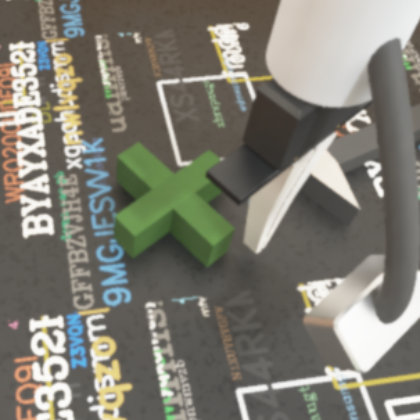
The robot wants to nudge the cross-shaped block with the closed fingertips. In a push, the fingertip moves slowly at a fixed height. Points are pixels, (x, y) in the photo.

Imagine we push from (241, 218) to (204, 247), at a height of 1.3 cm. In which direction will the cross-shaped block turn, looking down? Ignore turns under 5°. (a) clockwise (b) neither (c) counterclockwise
a
